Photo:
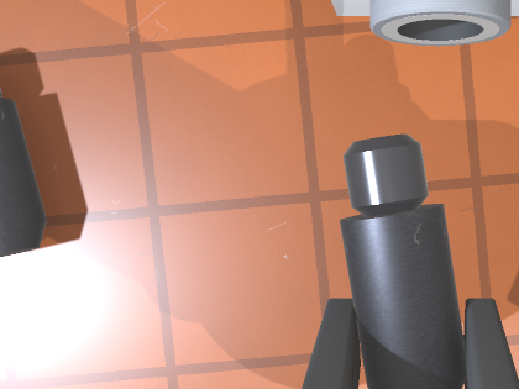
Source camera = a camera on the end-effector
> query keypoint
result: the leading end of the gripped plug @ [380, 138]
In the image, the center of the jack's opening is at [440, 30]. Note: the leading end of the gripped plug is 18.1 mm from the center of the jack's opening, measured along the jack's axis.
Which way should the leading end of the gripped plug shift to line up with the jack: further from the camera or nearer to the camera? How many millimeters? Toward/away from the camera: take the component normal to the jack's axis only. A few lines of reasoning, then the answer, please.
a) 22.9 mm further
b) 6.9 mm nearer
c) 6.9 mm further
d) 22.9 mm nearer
Tip at [380, 138], jack at [440, 30]
Gap along the axis ≈ 18.1 mm
Pushed straight in, it lands at [379, 39]
Its miss has a component of 9.4 px further from the camera
Scale that way ≈ 1.36 px/mm
Offset = 9.4 / 1.36 = 6.9 mm
Answer: b
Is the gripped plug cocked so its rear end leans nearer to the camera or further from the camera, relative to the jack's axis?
further
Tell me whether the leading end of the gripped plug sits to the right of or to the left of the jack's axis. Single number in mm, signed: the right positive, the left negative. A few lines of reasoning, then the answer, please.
Tip at [380, 138], jack at [440, 30]
Gap along the axis ≈ 18.1 mm
Pushed straight in, it lands at [379, 39]
Its miss has a component of 60.3 px to the left
Scale that way ≈ 5.54 px/mm
Offset = 60.3 / 5.54 = 10.9 mm
Answer: -10.9
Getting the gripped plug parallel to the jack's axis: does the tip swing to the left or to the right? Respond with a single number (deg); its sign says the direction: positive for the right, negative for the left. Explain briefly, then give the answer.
Tip at [380, 138]
30 mm back along its center line: [404, 294]
If it were straight, that would be at [380, 297]
The difference has a component of 23.9 px to the right
At about 5.25 px/mm, that's 23.9 / 5.25 = 4.6 mm
Its rear end leans asin(4.6 / 30) = 9° that way, so its tip points to the left
Answer: 9
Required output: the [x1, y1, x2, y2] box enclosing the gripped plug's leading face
[352, 133, 407, 142]
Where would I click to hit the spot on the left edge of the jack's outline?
[397, 30]
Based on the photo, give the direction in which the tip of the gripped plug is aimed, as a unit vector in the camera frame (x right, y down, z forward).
[-0.15, -0.98, -0.11]
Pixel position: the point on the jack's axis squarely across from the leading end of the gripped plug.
[439, 134]
